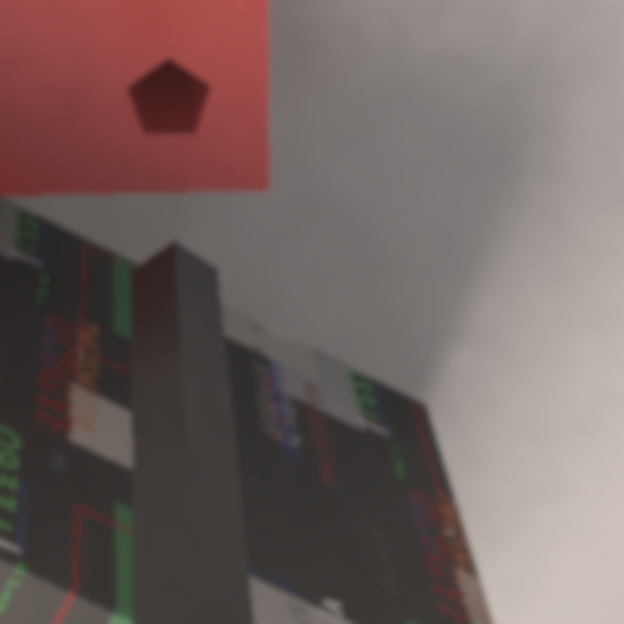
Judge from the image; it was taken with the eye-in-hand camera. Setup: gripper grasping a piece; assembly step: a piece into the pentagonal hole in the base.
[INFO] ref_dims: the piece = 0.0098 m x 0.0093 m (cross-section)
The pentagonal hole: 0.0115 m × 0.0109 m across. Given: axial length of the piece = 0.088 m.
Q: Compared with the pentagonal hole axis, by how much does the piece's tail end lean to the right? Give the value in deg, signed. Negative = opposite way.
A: -1

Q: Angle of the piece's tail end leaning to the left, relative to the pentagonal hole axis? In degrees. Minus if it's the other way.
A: 1

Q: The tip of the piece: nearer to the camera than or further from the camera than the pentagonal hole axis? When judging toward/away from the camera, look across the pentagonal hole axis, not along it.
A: further

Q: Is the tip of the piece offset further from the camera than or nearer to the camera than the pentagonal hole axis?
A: further

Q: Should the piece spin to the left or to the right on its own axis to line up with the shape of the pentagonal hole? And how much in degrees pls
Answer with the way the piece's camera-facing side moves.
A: 0 degrees
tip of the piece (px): (174, 281)
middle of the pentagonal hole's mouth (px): (169, 99)
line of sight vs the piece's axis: 30 degrees
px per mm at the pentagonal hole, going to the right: 7.4
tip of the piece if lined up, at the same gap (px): (181, 247)
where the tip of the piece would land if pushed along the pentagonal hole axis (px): (163, 128)
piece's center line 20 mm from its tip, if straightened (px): (182, 391)
